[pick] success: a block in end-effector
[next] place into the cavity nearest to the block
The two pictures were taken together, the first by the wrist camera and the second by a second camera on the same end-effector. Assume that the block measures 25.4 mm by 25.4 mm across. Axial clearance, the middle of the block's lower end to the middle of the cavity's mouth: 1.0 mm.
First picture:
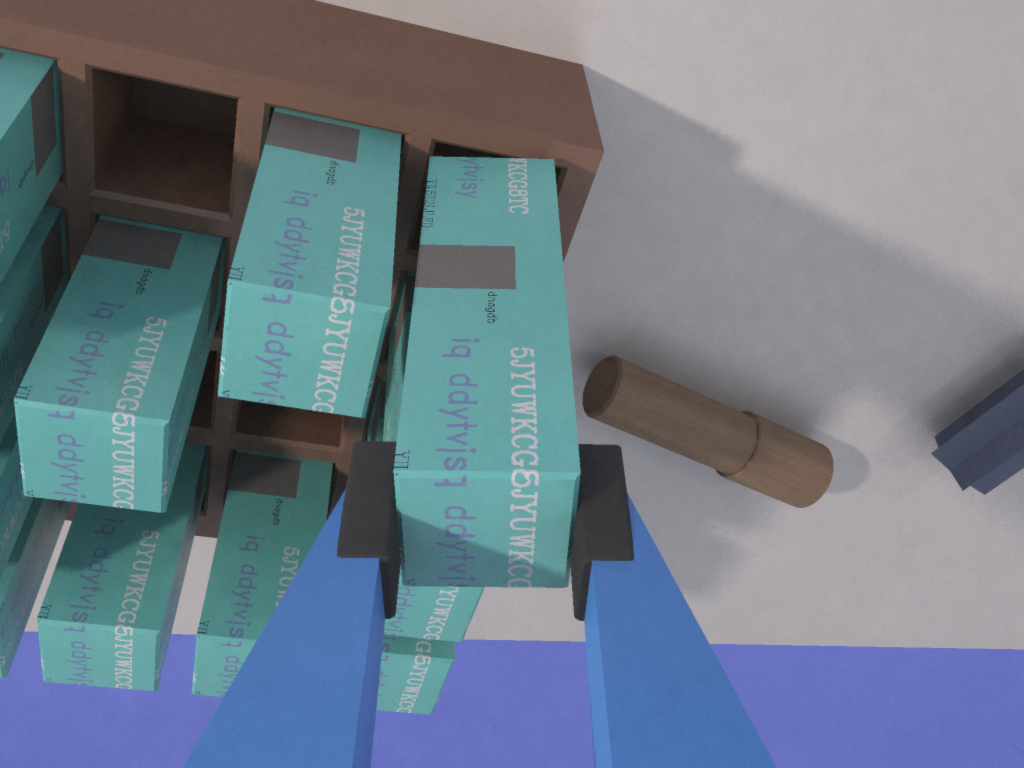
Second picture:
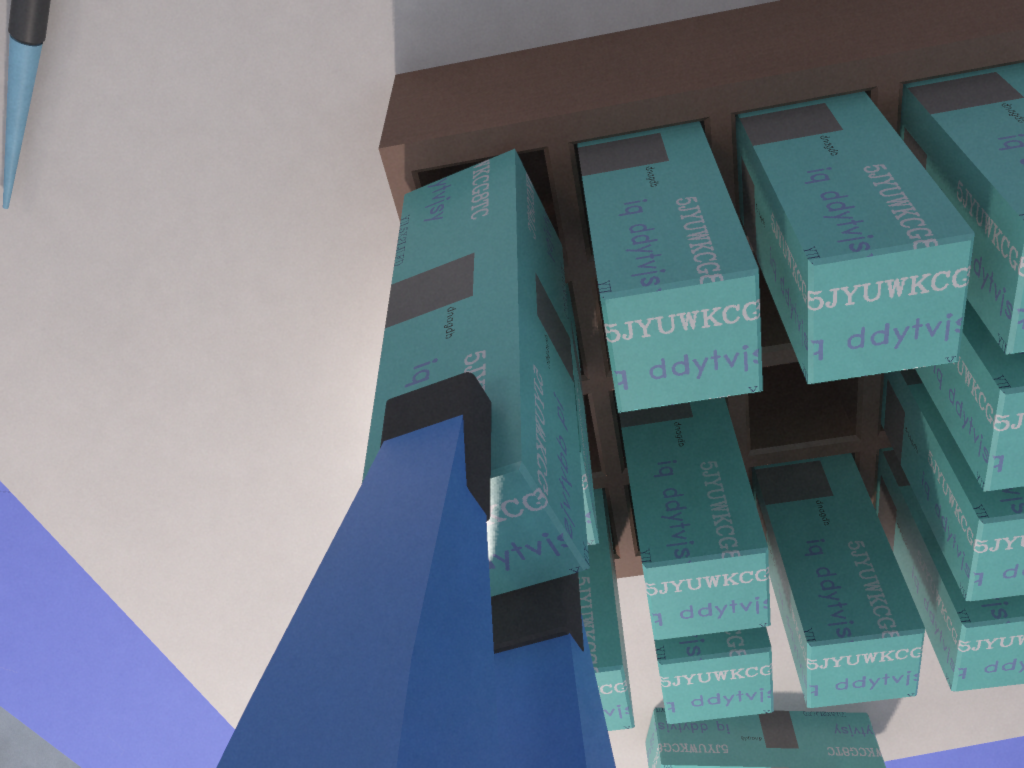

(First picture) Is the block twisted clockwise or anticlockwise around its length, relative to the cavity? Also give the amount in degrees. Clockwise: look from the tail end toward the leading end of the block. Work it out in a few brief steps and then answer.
Across its leading end, its midline runs from (435, 208) to (547, 211)
Matched to the cavity, that would run from (436, 197) to (545, 222)
So it's rolled about 13° anticlockwise
=> anticlockwise, 13 degrees
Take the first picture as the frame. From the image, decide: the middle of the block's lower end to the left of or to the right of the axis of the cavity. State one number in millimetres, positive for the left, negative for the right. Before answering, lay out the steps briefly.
Leading end at (491, 210), cavity at (484, 212)
Gap along the axis ≈ 1.0 mm
Pushed straight in, it lands at (491, 207)
Its miss has a component of 7.3 px to the right
Scale that way ≈ 4.65 px/mm
Offset = 7.3 / 4.65 = 1.6 mm
=> -1.6
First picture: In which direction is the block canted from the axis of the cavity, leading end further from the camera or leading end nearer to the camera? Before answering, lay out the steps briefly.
Leading end at (491, 210)
50 mm back along its center line: (488, 359)
If it were straight, that would be at (502, 364)
The difference has a component of 5.6 px nearer to the camera
At about 4.29 px/mm, that's 5.6 / 4.29 = 1.3 mm
Its tail end leans asin(1.3 / 50) = 1° that way, so its leading end points further from the camera
=> further
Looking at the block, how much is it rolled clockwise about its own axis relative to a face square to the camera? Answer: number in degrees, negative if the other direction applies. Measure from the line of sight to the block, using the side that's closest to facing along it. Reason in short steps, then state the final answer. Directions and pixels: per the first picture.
Across its leading end, its midline runs from (435, 208) to (547, 211)
Square to the camera, that would run from (435, 208) to (547, 211)
So it's rolled about 0°
=> 0
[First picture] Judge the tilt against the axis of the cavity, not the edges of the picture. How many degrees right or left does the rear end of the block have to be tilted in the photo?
3° right.
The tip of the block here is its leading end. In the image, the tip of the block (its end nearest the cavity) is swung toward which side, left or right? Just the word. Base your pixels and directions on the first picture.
right
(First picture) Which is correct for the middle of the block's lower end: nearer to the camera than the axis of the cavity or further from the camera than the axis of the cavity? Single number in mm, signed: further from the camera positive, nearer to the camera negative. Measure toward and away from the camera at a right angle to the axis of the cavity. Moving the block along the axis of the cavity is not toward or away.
-1.1
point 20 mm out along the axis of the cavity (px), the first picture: (487, 266)
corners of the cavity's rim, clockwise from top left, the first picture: (435, 143), (562, 171), (527, 273), (410, 251)
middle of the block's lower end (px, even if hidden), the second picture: (484, 218)
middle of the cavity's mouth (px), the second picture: (492, 219)
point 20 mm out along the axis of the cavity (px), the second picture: (492, 268)
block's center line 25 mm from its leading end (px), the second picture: (483, 286)
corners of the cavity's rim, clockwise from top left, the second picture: (417, 174), (543, 151), (563, 262), (446, 282)
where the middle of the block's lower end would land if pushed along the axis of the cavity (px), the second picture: (485, 216)
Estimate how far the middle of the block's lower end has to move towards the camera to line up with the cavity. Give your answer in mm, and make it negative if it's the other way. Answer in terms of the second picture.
-0.8
